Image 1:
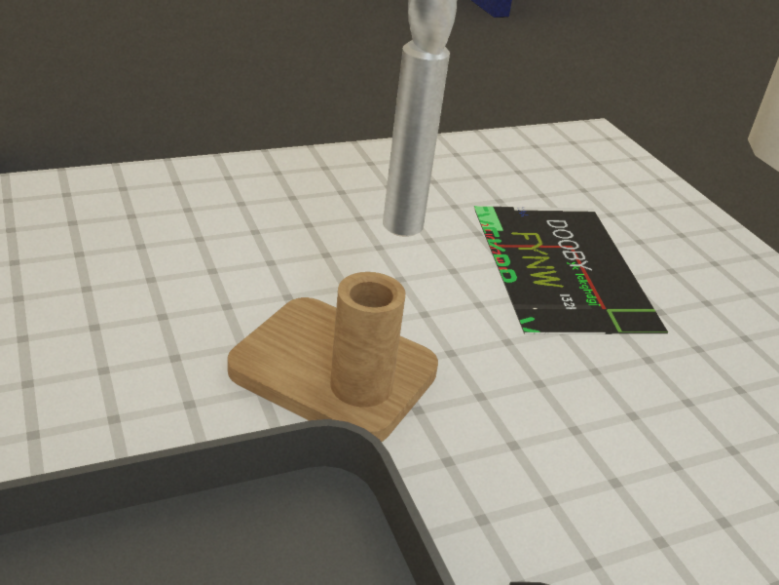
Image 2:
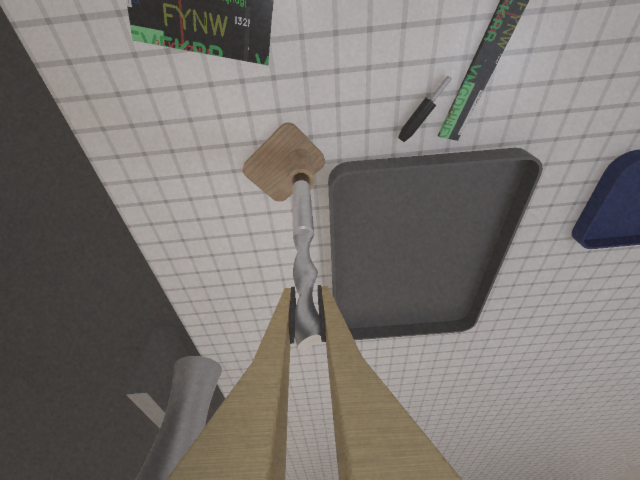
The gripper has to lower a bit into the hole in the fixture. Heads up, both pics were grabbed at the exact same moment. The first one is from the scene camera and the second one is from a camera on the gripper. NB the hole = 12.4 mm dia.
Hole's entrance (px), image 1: (371, 291)
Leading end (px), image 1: (402, 227)
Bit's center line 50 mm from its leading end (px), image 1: (426, 48)
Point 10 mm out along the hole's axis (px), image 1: (375, 262)
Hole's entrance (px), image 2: (300, 181)
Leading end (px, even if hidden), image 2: (301, 187)
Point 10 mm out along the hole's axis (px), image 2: (301, 188)
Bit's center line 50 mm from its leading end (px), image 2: (303, 235)
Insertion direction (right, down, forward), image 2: [-0.04, -0.63, 0.78]
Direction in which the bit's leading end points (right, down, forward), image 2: [-0.05, -0.63, 0.78]
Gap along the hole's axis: 20.6 mm
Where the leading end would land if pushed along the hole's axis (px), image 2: (300, 172)
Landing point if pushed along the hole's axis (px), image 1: (394, 289)
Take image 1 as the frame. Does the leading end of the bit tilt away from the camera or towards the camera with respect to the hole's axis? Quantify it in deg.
0 deg
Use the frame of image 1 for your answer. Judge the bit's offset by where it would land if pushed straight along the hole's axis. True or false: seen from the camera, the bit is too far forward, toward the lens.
False
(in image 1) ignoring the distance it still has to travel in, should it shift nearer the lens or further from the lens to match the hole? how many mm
nearer the lens, 2.4 mm
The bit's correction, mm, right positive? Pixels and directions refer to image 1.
-6.4 mm
